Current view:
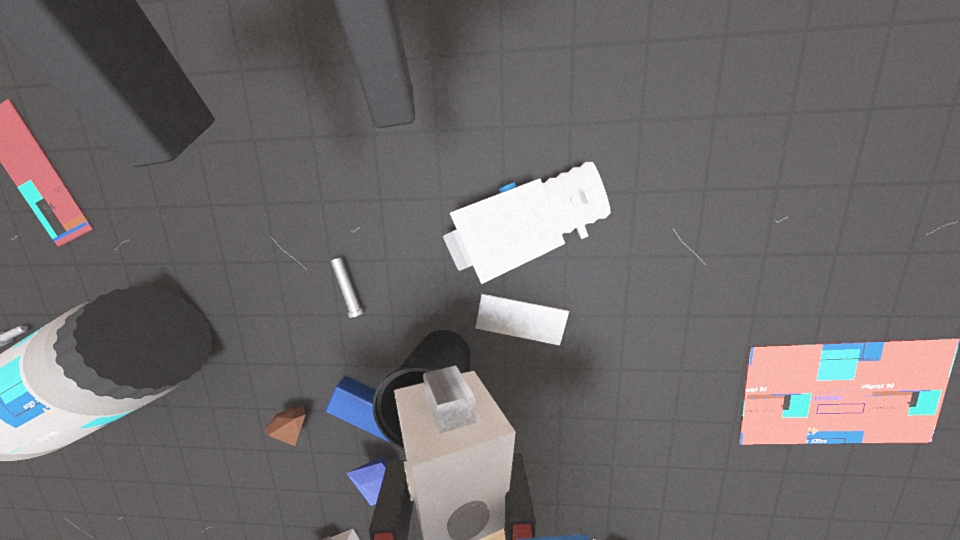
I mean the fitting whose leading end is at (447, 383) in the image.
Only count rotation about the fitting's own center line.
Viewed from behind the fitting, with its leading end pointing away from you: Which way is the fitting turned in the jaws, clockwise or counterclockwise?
clockwise
